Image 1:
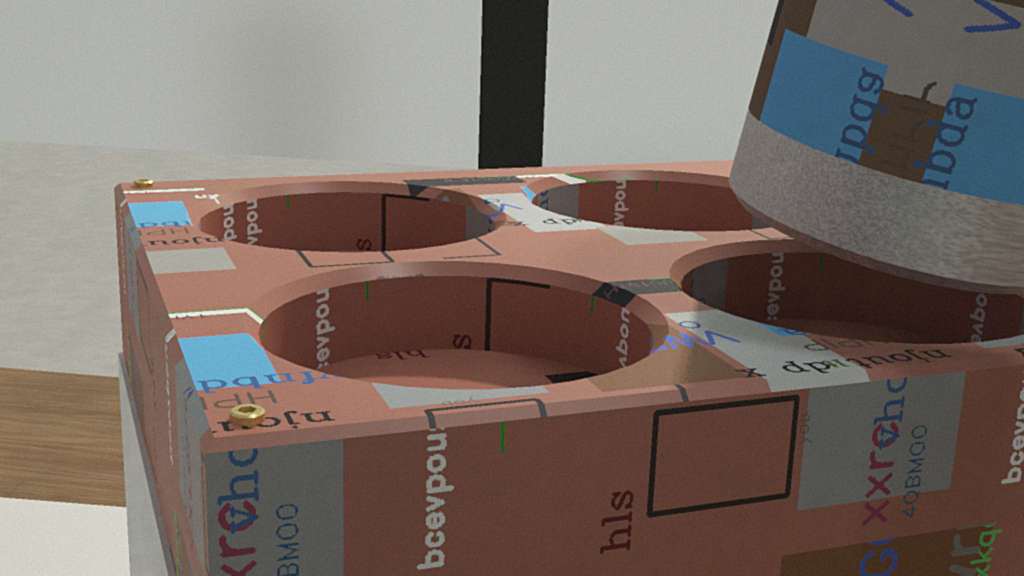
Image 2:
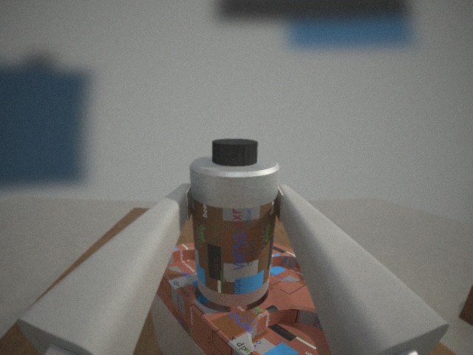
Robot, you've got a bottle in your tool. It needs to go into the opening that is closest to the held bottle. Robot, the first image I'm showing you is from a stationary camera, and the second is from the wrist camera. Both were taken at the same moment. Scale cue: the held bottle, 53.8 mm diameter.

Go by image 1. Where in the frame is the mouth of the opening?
(856, 284)
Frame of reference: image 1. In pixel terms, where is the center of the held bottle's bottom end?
(888, 232)
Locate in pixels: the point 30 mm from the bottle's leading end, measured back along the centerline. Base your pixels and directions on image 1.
(948, 50)
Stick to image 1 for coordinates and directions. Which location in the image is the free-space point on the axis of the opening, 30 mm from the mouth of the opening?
(877, 99)
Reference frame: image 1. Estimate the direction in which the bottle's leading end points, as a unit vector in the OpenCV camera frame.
[-0.21, 0.92, 0.34]
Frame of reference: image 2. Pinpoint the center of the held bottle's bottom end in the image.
(233, 282)
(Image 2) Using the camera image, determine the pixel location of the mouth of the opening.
(230, 289)
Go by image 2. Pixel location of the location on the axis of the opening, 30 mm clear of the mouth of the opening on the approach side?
(231, 256)
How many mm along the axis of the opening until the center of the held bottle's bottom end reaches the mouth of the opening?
8.6 mm
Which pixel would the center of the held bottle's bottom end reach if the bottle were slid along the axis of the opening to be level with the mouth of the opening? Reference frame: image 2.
(232, 292)
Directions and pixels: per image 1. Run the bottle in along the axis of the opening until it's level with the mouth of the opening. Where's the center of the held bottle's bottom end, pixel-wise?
(882, 283)
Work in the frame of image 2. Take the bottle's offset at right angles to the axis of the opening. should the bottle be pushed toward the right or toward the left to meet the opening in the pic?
toward the left
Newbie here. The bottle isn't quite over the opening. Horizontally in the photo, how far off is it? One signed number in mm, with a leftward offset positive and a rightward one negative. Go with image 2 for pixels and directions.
-2.0 mm
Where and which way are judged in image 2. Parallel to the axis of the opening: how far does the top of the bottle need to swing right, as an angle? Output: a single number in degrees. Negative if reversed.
1
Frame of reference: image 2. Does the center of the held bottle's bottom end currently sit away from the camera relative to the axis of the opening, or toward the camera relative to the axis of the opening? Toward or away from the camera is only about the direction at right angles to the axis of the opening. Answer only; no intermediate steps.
toward
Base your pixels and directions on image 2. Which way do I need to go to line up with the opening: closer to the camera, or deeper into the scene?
Deeper into the scene.
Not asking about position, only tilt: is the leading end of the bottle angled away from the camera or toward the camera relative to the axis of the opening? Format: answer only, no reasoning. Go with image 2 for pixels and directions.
away
